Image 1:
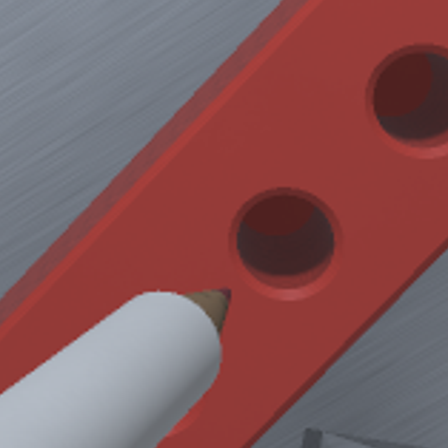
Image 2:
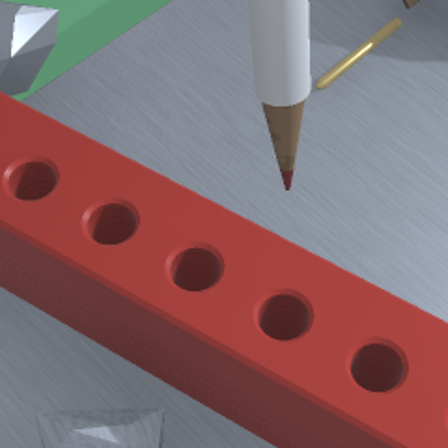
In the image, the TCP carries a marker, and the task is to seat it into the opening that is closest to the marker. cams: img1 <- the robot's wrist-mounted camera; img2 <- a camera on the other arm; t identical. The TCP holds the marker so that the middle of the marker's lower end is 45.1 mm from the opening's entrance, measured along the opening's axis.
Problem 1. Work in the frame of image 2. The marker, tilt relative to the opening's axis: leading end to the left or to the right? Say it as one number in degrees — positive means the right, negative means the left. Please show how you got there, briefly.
Leading end at [287, 188]
30 mm back along its center line: [281, 75]
If it were straight, that would be at [289, 99]
The difference has a component of 7.5 px to the left
At about 5.13 px/mm, that's 7.5 / 5.13 = 1.5 mm
Its back end leans asin(1.5 / 30) = 3° that way, so its leading end points to the right
Answer: 3

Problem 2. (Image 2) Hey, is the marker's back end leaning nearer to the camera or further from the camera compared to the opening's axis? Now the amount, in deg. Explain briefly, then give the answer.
If it were straight, the marker would be seen about 35° from end-on
It's seen about 48° from end-on
Its back end leans 48 - 35 = 13° further from the camera, so its leading end points nearer to the camera
Answer: Further, 13 deg

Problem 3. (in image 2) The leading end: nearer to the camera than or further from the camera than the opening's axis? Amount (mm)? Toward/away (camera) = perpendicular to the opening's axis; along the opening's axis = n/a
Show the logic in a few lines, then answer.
Leading end at [287, 188], opening at [283, 314]
Gap along the axis ≈ 45.1 mm
Pushed straight in, it lands at [286, 285]
Its miss has a component of 29.6 px further from the camera
Scale that way ≈ 3.36 px/mm
Offset = 29.6 / 3.36 = 8.8 mm
Answer: Further, 8.8 mm
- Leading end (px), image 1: [226, 292]
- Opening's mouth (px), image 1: [285, 243]
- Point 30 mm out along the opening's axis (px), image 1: [296, 289]
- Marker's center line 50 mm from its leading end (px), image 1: [91, 413]
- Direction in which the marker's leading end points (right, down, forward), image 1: [0.40, -0.01, 0.92]
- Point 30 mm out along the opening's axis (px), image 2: [283, 257]
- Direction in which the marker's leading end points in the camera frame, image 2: [0.04, 0.66, 0.75]
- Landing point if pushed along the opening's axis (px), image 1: [224, 224]

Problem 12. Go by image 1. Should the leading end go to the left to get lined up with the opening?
No
